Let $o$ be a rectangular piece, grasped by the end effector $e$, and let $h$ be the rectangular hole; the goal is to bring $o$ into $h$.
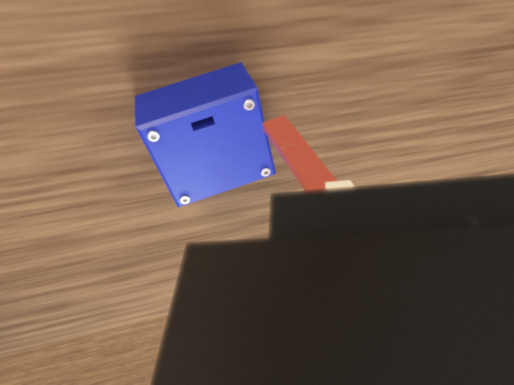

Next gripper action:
Tilt the rectangular piece's rear end 4 degrees left and 4 degrees closer to the camera, pivoting on its tip. Move the rectangular piece 25.9 mm left and 2.7 mm farther from the camera. Then slide it straight in.

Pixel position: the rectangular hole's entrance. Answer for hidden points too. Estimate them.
(203, 124)

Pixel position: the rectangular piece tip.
(273, 121)

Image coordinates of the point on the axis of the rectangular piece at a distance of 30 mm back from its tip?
(309, 170)

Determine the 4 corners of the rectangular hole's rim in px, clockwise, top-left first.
(190, 123), (212, 116), (215, 124), (194, 131)

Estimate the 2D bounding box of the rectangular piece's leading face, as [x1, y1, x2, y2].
[263, 115, 283, 128]

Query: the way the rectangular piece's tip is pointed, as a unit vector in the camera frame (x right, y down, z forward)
[-0.34, -0.65, 0.68]

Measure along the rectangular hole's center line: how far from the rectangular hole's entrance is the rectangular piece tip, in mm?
24.9 mm

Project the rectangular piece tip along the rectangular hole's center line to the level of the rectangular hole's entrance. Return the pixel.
(255, 93)
